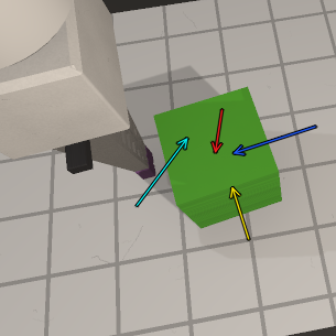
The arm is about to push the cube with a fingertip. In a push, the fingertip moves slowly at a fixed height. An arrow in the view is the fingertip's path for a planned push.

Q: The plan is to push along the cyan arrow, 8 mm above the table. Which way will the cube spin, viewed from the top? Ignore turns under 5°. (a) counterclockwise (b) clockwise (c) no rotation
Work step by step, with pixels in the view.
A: The push goes from [136, 205] to [186, 138].
In the view, it goes mostly up.
The center of mass is at [223, 161]. Projected to the push's height, it's at [228, 173].
The push's line passes left of the center of mass.
Pushing up, left of the center of mass, turns it clockwise.
Answer: b
